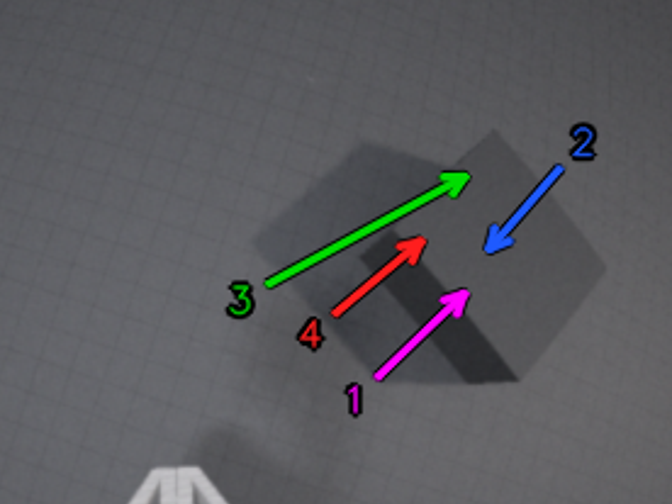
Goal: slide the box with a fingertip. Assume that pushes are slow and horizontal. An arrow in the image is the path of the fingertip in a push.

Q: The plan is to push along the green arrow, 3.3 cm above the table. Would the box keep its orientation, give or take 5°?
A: No.

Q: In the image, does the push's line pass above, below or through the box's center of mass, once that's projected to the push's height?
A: Above it

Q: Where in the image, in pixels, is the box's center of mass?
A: (485, 261)

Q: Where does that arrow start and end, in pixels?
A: From (268, 284) to (465, 176)
